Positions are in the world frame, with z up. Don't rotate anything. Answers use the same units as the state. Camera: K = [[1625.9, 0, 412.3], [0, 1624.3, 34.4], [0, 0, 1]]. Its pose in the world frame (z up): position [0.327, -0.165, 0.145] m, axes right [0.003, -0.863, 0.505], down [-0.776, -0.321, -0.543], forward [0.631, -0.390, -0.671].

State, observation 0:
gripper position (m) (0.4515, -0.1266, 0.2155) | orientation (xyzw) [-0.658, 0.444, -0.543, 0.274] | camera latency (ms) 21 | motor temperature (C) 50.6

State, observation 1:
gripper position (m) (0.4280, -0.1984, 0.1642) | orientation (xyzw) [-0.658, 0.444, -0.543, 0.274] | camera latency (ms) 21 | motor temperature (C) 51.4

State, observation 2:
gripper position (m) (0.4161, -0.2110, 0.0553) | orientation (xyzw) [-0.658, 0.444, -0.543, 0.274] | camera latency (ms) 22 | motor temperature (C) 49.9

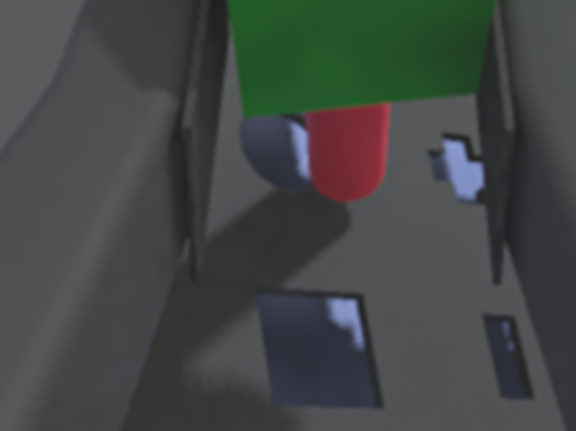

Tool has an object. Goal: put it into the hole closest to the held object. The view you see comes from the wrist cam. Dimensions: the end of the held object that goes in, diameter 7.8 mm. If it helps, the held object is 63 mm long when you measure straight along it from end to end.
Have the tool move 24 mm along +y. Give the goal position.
(0.4161, -0.1870, 0.0553)
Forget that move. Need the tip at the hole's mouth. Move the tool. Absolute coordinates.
(0.4190, -0.2058, 0.0516)
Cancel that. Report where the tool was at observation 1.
(0.4280, -0.1984, 0.1642)
